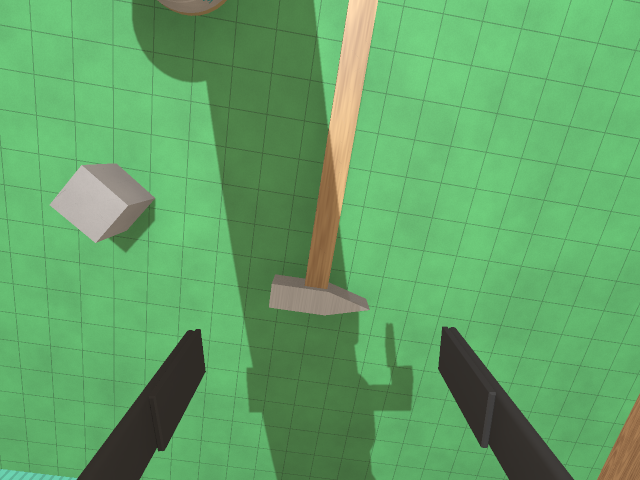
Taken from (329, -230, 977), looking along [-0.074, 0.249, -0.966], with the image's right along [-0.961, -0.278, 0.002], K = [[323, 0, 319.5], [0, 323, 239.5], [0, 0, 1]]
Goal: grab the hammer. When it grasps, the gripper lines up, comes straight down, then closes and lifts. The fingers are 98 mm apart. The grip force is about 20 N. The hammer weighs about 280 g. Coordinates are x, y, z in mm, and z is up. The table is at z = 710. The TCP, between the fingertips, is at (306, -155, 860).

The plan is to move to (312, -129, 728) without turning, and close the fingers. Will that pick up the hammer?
No
